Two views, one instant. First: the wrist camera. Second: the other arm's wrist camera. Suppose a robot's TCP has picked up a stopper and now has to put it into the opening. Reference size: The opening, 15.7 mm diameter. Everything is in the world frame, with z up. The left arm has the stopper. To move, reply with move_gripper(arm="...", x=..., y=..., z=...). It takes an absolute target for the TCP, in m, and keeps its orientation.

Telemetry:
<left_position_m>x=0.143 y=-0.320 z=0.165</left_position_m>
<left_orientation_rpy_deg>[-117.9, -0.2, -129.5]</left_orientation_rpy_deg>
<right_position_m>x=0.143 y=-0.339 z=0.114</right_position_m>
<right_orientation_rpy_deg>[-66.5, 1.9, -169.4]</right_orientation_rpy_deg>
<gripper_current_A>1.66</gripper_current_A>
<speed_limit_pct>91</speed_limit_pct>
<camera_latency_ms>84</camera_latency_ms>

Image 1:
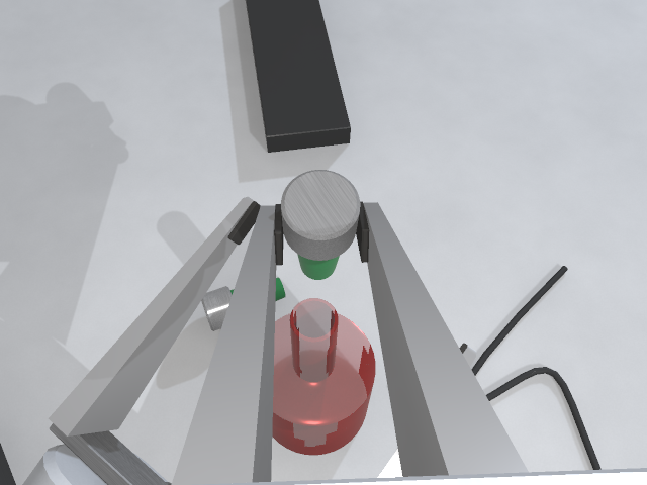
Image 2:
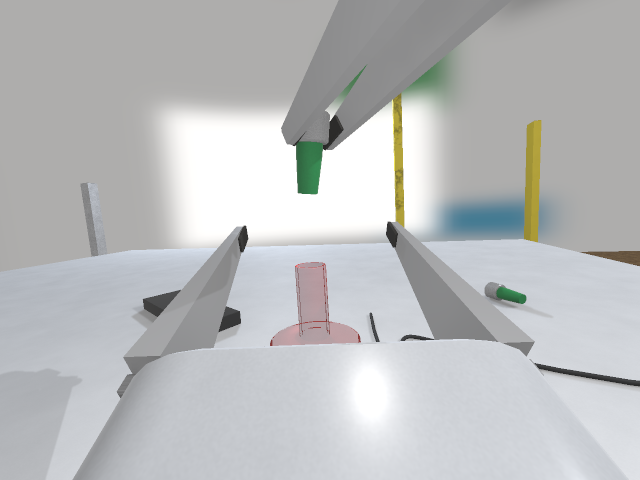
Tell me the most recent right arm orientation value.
[-66.5, 1.9, -169.4]
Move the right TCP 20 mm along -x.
move_gripper(arm="right", x=0.123, y=-0.339, z=0.114)
